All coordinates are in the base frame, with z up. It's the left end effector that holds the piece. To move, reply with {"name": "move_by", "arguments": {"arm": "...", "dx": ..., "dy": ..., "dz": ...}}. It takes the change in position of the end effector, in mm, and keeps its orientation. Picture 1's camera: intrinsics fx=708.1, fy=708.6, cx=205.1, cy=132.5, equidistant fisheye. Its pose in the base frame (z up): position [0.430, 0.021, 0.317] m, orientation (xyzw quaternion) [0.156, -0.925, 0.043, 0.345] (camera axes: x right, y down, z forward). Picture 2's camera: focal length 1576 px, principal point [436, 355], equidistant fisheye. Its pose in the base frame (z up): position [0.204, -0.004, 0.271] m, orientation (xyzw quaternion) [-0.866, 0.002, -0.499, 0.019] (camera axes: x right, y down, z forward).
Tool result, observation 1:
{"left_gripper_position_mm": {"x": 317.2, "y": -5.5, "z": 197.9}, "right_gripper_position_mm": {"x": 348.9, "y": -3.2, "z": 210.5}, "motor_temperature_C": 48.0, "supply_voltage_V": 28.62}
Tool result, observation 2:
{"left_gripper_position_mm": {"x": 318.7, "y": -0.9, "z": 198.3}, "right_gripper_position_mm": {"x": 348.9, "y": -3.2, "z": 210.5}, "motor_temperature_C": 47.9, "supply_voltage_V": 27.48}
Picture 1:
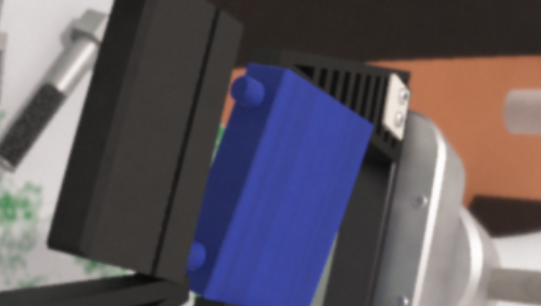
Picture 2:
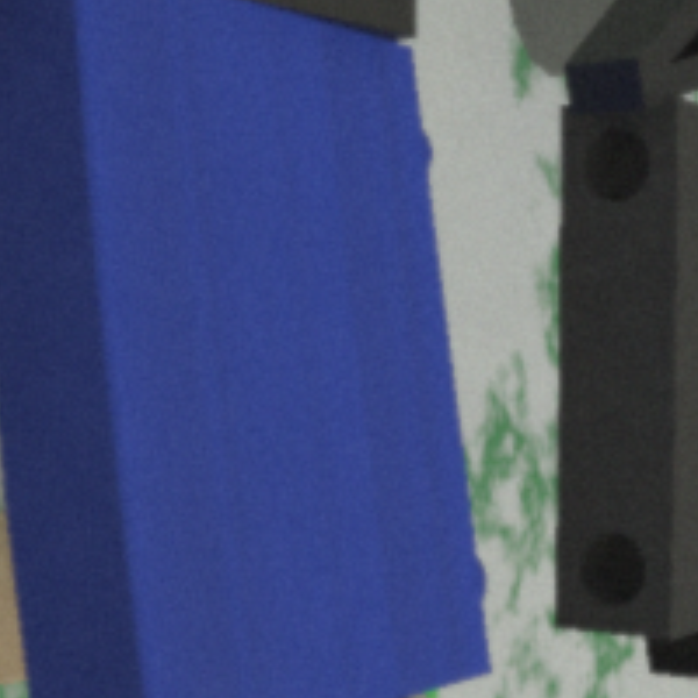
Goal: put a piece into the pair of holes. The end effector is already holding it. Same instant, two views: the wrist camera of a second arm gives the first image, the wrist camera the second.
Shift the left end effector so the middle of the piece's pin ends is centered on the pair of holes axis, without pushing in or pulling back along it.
{"name": "move_by", "arguments": {"arm": "left", "dx": -0.7, "dy": -0.3, "dz": 10.1}}

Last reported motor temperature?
47.9 C

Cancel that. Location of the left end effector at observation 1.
{"x": 317.2, "y": -5.5, "z": 197.9}
